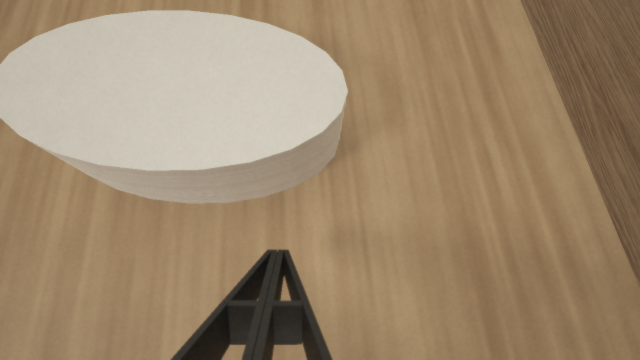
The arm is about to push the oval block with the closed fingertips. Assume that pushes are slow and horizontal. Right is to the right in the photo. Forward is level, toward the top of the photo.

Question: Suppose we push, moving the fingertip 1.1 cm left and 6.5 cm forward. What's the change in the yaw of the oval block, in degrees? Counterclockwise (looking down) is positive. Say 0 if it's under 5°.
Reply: 31

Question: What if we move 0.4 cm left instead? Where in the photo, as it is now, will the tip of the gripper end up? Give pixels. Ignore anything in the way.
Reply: (264, 261)

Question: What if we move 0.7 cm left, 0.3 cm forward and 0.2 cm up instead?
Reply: (254, 250)
